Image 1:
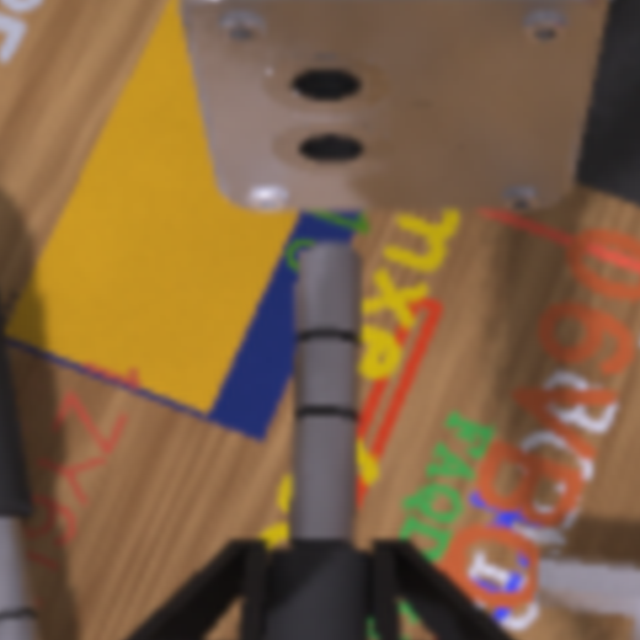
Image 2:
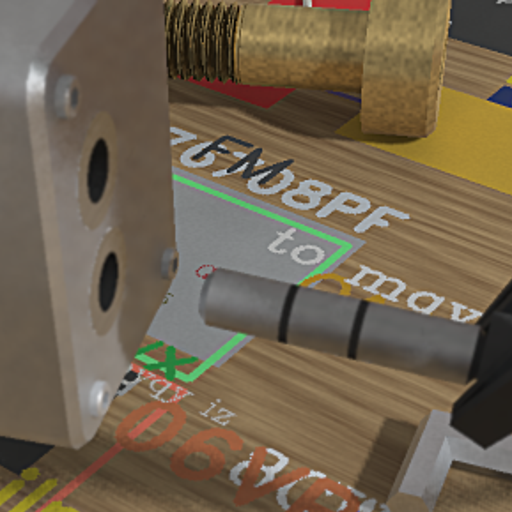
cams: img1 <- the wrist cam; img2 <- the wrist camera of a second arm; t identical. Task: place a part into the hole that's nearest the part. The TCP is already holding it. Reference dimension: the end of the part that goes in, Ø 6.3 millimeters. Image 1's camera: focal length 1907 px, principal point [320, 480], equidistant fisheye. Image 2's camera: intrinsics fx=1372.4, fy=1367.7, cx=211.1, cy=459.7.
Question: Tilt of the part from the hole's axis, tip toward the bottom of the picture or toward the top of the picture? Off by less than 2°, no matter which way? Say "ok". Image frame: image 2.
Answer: Up
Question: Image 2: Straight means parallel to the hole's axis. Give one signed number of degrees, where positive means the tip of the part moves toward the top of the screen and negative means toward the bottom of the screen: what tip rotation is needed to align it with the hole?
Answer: -4
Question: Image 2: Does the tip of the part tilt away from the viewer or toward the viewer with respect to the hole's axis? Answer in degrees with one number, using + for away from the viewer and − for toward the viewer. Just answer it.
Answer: -2
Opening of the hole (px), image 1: [331, 148]
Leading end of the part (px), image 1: [331, 248]
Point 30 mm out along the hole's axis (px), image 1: [327, 436]
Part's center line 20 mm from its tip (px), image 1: [324, 449]
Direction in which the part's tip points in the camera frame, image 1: [0.03, -0.98, 0.19]
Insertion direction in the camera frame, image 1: [0.01, -0.96, 0.27]
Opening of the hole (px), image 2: [108, 281]
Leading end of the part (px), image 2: [204, 294]
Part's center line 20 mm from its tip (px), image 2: [387, 336]
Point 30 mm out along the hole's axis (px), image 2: [380, 322]
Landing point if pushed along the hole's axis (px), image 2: [108, 280]
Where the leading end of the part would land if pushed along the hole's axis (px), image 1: [332, 148]
